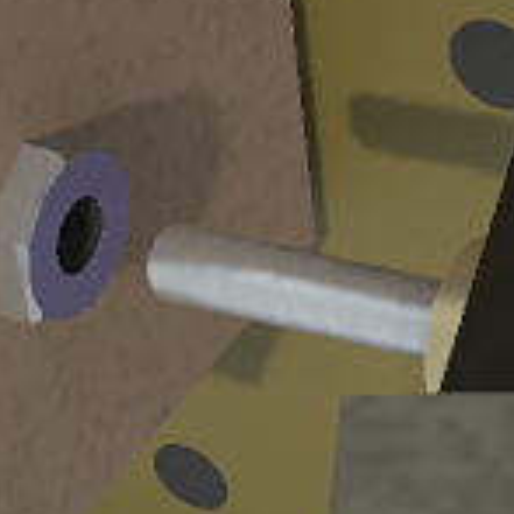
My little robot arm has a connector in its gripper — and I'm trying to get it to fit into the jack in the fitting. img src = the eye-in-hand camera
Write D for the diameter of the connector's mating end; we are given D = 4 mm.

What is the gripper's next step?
Tilt the connector's rear end 3° toward the bottom of the picture and 6° away from the viewer, pivoting on its tip. Then slide it straight in.
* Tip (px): (162, 259)
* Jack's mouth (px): (79, 235)
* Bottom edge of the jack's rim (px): (68, 275)
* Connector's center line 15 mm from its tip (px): (419, 316)
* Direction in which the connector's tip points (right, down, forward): [-0.91, -0.20, 0.37]
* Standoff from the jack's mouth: 5 mm
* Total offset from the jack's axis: 0 mm
